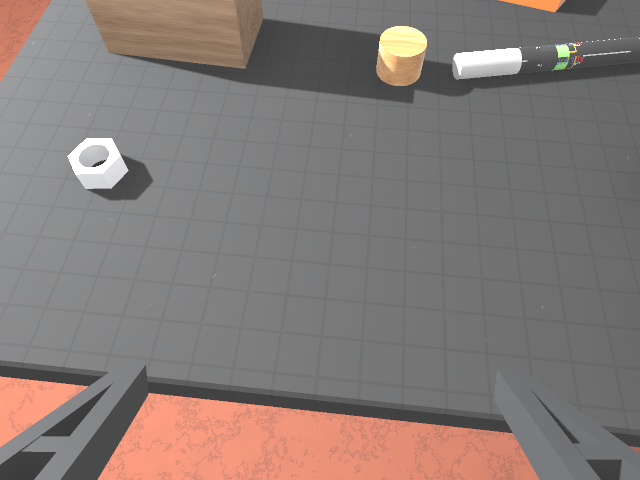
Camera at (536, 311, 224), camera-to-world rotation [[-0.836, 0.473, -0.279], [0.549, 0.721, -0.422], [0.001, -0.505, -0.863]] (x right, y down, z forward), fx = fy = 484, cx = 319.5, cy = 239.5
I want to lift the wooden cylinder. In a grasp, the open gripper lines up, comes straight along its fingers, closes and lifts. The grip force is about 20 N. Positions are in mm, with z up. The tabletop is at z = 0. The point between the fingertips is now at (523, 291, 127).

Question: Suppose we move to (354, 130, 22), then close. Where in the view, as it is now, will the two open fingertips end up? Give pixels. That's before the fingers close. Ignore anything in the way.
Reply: (348, 53) and (459, 54)

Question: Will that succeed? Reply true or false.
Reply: false
